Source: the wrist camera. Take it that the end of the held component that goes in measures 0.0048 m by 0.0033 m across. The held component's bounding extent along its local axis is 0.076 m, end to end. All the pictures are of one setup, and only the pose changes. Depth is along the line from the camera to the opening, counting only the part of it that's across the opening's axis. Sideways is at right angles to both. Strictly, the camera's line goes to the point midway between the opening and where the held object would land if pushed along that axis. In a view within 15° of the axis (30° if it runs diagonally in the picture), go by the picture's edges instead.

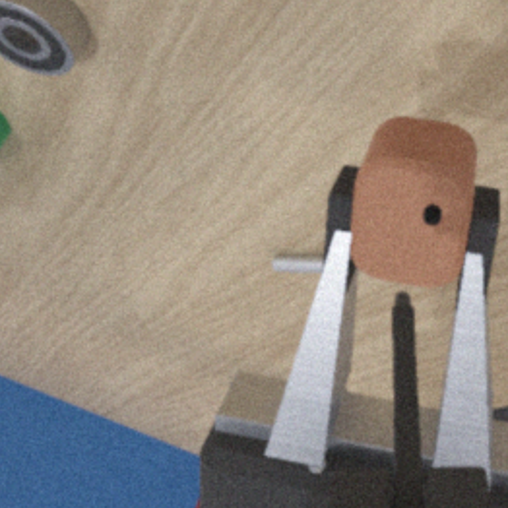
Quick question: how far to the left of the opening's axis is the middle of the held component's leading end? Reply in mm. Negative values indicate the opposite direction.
2.5
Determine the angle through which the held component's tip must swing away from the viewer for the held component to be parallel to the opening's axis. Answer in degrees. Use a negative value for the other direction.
-11

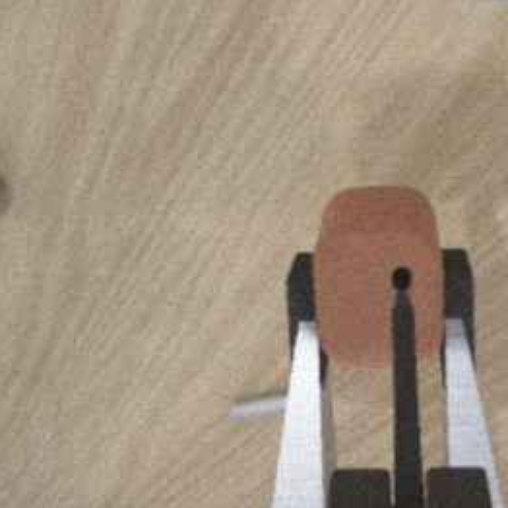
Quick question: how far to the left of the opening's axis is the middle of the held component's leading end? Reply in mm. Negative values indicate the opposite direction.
0.0
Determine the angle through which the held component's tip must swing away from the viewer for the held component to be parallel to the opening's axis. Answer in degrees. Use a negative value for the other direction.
0

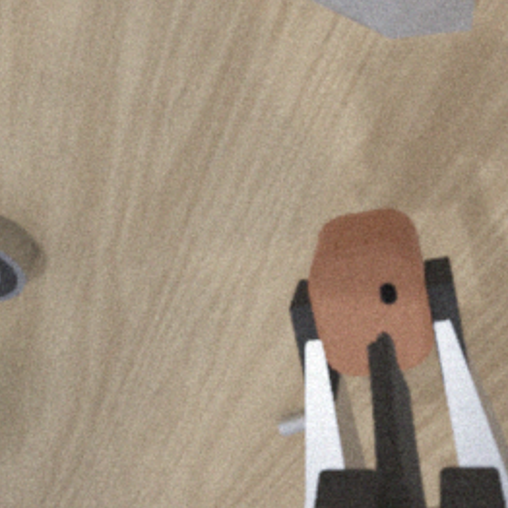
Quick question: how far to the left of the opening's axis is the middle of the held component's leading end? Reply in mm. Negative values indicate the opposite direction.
0.5
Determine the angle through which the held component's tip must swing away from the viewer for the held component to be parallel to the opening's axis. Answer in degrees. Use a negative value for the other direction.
-8

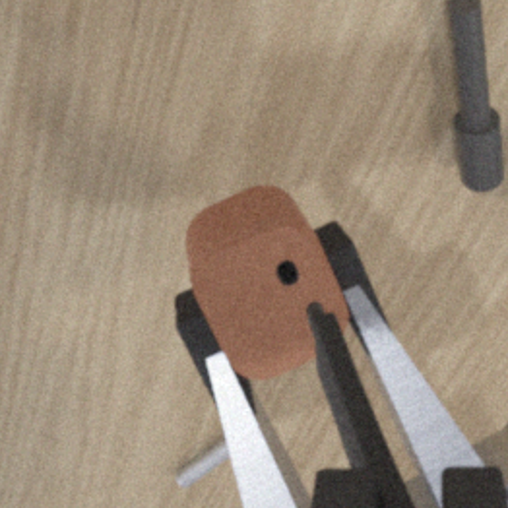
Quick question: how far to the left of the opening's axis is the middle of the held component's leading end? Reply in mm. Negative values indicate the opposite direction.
-1.6

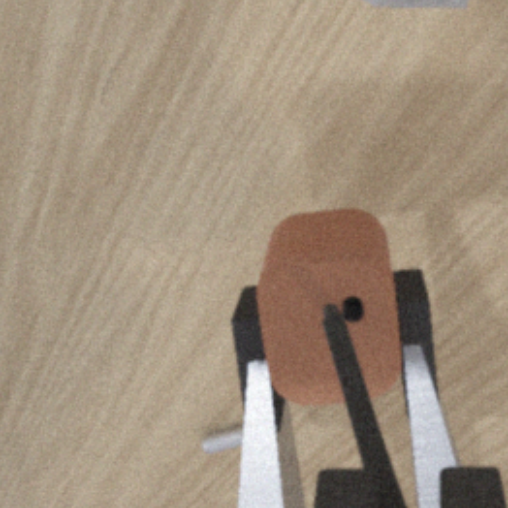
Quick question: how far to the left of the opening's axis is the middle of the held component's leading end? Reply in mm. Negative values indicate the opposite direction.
4.2
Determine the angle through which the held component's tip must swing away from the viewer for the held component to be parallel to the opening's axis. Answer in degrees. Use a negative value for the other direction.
-2

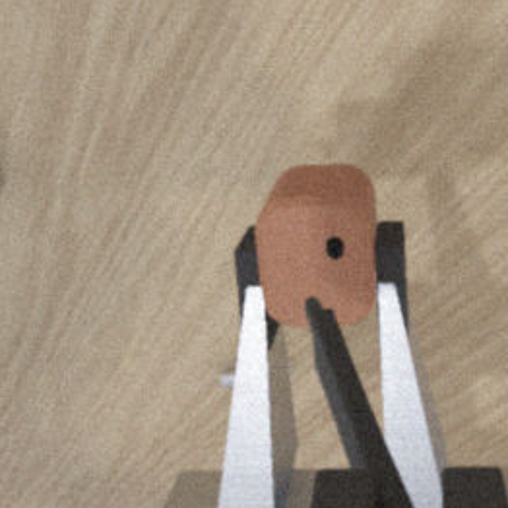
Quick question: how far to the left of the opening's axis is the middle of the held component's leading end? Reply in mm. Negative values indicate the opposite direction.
1.9
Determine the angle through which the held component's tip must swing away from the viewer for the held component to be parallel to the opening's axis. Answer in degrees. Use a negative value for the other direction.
-5

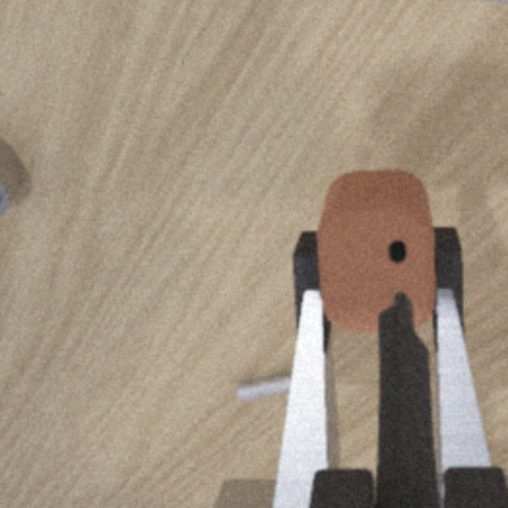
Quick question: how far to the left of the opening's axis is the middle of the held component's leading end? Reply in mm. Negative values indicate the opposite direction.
-0.8
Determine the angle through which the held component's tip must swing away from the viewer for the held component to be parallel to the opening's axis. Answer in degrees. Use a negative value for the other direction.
0

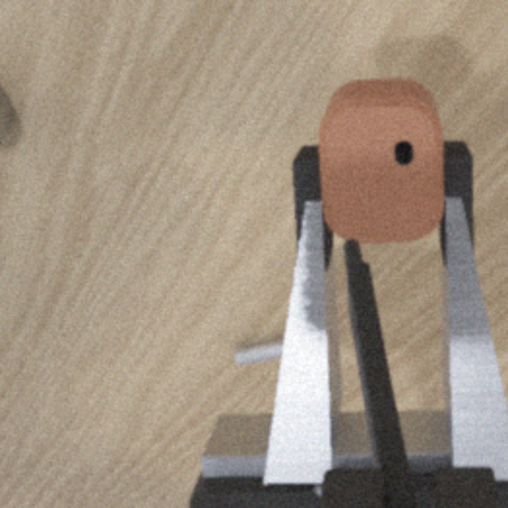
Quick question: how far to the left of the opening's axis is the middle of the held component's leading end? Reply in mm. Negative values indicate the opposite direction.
9.8
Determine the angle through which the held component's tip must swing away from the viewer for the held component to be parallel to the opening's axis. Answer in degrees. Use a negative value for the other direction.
12
